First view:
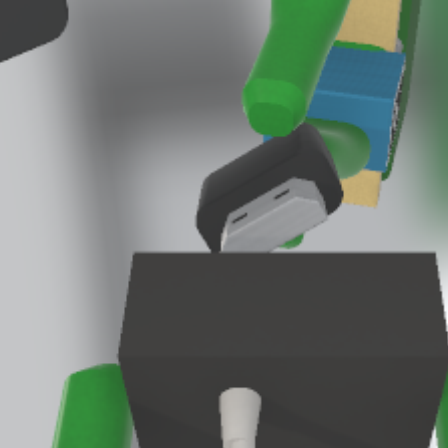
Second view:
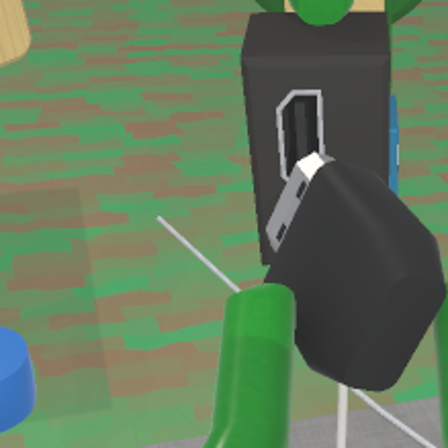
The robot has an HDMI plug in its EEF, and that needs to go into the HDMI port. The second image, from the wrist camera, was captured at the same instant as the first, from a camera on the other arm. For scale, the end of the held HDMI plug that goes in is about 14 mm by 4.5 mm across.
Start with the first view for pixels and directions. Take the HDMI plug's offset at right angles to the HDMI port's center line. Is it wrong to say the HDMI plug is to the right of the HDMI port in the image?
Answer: No

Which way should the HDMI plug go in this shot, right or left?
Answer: It should go left.

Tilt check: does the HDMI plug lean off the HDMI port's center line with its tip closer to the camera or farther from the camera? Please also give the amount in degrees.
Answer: 23.1 deg closer

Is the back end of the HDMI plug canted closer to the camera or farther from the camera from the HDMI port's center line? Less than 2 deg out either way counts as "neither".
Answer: farther

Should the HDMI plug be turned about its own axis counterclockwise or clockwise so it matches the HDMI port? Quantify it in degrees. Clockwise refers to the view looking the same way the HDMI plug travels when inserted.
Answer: 29.2 deg counterclockwise
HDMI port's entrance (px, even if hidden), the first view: [244, 291]
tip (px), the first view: [270, 232]
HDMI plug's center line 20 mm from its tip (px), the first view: [268, 186]
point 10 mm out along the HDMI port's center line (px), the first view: [246, 233]
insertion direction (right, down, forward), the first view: [0.00, 0.80, -0.60]
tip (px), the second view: [294, 199]
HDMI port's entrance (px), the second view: [301, 143]
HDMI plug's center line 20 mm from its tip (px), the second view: [355, 282]
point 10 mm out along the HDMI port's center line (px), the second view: [297, 181]
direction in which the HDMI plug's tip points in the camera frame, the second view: [-0.39, -0.56, 0.73]
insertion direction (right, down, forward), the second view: [0.00, -0.64, 0.77]
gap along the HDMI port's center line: 0.0097 m
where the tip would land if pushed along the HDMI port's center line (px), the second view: [298, 162]
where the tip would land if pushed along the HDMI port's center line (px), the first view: [269, 288]

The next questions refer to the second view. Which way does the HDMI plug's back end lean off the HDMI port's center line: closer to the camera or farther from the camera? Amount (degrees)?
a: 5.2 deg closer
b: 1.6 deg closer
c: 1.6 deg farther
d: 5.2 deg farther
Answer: a

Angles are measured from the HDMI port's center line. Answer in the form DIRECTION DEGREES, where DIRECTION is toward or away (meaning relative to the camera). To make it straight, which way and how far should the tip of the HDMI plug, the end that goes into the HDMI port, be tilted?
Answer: toward 5.2
